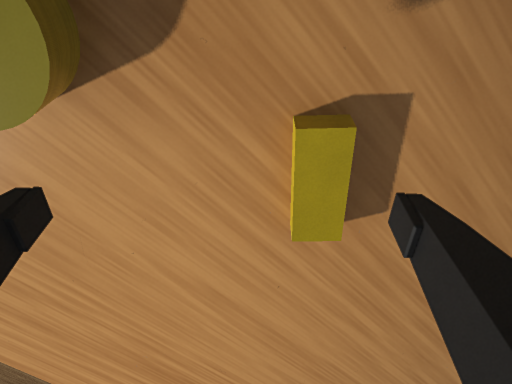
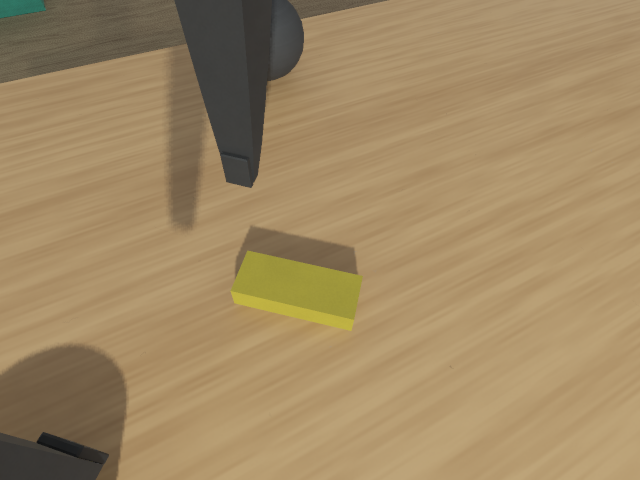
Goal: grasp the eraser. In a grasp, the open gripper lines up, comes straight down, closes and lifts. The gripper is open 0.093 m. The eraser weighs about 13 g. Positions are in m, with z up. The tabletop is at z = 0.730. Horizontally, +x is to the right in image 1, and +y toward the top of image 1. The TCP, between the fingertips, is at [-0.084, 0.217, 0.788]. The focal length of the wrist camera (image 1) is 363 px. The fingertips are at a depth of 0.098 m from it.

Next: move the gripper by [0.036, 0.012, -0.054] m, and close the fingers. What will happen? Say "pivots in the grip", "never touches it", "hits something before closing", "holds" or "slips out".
never touches it

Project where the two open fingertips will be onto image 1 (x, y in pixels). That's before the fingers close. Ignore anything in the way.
[203, 90] and [452, 94]

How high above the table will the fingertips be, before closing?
0.004 m

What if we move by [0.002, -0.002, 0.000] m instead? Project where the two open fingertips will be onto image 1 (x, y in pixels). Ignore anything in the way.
[59, 207] and [398, 212]

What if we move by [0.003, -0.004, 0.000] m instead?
[64, 213] and [398, 219]
